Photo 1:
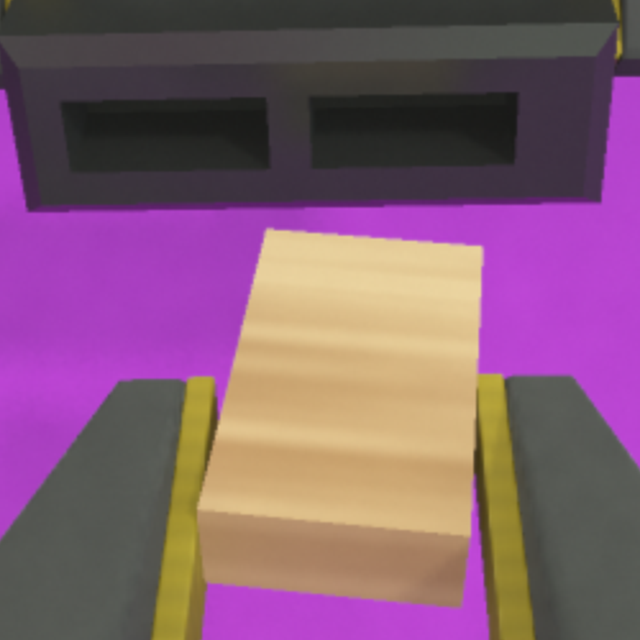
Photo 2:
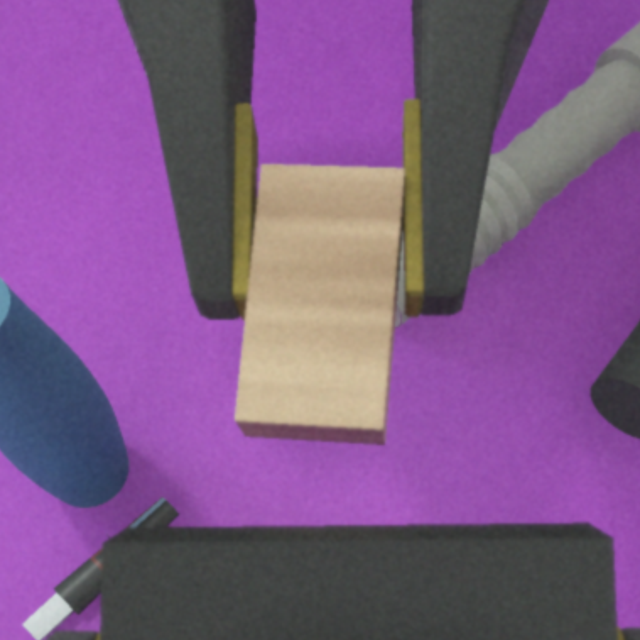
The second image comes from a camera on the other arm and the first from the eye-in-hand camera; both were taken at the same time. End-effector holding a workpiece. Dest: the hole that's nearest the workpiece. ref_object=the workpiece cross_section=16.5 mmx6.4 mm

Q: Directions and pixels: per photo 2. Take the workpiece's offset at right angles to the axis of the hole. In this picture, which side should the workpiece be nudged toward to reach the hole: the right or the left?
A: It should be nudged toward the left.
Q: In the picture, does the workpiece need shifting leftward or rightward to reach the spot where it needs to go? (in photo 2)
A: It needs shifting leftward.
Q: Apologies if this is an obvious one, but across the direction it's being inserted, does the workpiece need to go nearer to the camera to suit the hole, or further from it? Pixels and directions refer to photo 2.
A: nearer
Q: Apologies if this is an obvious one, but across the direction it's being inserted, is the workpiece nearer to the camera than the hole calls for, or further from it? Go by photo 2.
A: further
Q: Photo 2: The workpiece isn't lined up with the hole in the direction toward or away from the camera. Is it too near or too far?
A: Too far
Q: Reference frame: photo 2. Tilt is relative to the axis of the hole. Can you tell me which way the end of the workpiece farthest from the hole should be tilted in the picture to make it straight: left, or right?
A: Left
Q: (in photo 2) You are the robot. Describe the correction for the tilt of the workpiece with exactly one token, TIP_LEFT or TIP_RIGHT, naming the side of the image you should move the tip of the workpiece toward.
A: TIP_RIGHT
